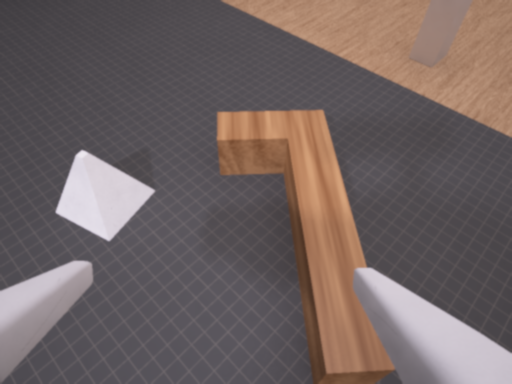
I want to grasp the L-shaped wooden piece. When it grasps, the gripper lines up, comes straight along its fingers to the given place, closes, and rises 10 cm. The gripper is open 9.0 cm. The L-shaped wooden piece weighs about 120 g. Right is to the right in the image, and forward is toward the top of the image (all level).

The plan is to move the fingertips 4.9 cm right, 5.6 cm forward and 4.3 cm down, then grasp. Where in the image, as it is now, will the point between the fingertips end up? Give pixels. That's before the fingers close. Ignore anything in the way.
(323, 214)

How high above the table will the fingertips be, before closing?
3.4 cm

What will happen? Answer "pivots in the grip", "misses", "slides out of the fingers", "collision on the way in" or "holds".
holds

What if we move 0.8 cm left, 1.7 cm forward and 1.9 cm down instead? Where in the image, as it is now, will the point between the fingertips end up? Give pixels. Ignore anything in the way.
(208, 258)

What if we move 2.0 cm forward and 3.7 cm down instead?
(230, 269)

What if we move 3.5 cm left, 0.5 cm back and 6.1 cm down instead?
(155, 340)

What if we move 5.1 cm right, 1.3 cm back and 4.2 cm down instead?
(347, 349)
